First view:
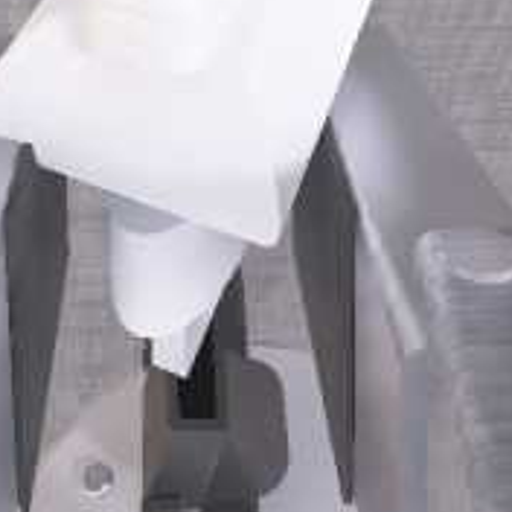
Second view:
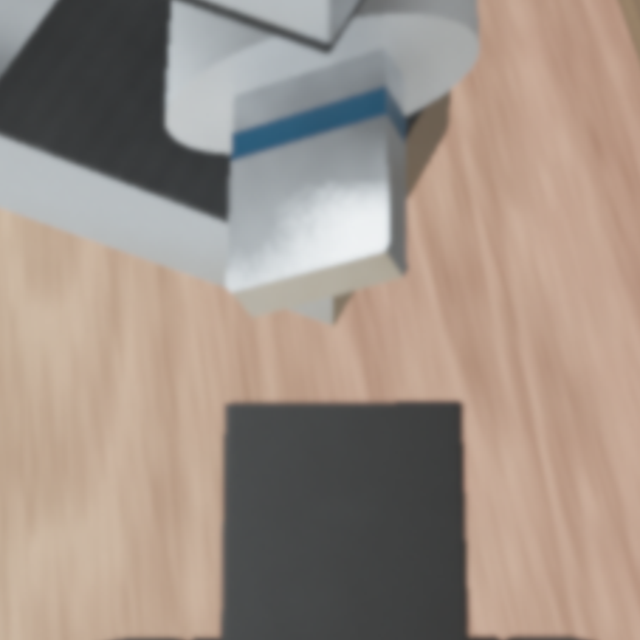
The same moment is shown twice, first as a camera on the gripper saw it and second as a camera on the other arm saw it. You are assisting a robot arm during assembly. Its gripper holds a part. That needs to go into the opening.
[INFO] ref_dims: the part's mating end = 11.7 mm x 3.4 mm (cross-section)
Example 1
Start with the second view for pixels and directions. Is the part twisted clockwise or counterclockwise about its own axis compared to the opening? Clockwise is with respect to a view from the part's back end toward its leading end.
clockwise
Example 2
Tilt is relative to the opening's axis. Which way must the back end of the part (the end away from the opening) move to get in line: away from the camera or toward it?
Toward it
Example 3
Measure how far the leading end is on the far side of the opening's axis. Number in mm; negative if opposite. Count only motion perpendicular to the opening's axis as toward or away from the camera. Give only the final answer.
+2.1
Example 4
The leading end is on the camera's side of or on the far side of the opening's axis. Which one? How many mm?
far side, 2.1 mm
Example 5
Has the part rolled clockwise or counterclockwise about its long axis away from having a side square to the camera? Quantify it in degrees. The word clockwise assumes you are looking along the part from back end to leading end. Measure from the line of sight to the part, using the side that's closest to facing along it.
clockwise, 25.2°
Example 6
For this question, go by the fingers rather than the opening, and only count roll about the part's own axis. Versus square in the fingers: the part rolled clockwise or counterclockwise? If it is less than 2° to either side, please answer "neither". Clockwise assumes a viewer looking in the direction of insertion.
clockwise
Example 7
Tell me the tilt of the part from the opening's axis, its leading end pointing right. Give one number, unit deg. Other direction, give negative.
-0.4
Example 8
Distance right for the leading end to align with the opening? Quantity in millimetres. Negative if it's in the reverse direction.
+1.7
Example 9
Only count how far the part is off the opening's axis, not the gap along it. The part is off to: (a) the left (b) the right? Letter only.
a
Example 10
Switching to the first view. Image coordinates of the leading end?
(192, 321)
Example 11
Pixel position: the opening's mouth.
(196, 360)
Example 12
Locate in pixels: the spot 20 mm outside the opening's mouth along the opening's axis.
(227, 254)
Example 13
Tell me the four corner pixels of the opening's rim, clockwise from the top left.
(176, 305), (212, 307), (217, 419), (178, 417)
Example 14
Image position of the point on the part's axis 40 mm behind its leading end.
(188, 49)
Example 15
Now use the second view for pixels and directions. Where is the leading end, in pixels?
(316, 284)
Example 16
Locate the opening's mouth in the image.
(343, 421)
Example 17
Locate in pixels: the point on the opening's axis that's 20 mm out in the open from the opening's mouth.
(341, 143)
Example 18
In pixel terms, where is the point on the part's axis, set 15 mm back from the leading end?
(318, 108)
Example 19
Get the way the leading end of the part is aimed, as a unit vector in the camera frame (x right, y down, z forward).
[-0.01, 0.88, -0.47]
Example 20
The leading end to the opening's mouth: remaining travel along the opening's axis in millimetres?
10.6 mm
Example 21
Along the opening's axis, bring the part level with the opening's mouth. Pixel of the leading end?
(316, 434)
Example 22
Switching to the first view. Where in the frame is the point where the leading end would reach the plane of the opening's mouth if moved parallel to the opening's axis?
(177, 375)
